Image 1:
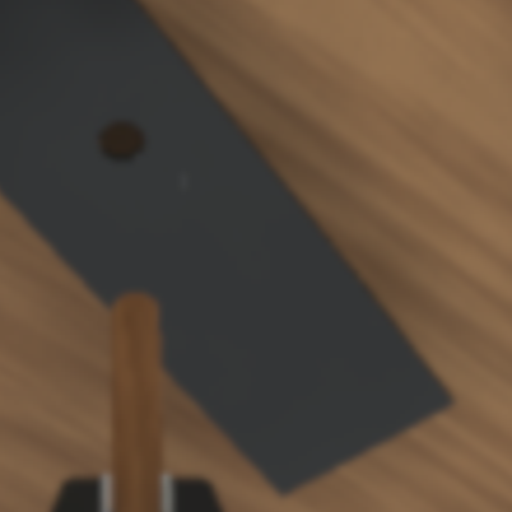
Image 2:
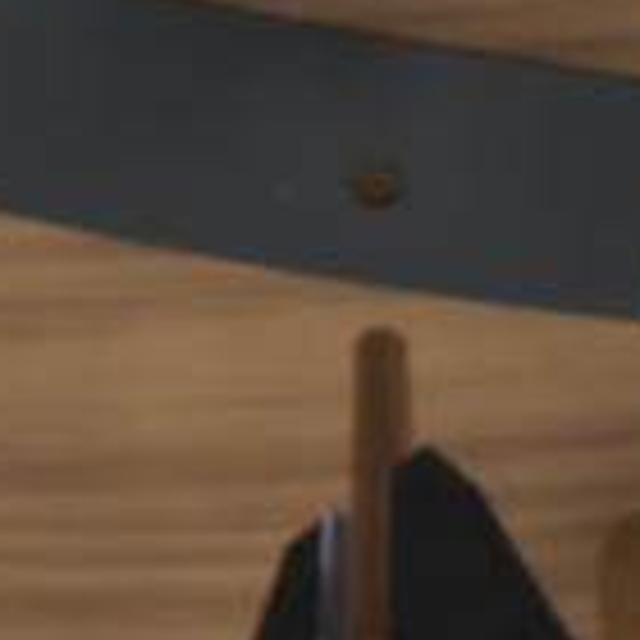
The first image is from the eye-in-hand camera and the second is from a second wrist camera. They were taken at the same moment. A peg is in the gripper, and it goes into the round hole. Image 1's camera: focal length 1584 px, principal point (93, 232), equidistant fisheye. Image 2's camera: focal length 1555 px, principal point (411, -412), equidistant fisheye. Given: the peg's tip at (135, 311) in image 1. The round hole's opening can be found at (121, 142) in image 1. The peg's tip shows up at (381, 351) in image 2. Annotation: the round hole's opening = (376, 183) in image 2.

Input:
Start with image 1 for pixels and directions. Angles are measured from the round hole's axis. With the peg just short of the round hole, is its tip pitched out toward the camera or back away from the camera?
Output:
Out toward the camera

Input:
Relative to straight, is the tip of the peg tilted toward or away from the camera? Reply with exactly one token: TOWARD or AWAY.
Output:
TOWARD

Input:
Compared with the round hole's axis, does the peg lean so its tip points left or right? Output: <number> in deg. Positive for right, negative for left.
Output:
1
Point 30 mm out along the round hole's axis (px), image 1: (125, 277)
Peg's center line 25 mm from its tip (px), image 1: (137, 473)
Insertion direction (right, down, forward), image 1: [0.00, -0.56, 0.83]
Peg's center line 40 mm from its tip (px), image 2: (384, 604)
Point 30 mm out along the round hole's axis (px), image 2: (383, 305)
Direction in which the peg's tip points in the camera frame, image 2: [-0.02, 0.01, 1.00]
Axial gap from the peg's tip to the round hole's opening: 37.1 mm
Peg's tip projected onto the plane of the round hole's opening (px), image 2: (373, 192)
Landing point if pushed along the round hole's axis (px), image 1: (129, 138)

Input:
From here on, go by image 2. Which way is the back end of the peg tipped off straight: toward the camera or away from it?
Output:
The back end is tipped toward the camera.
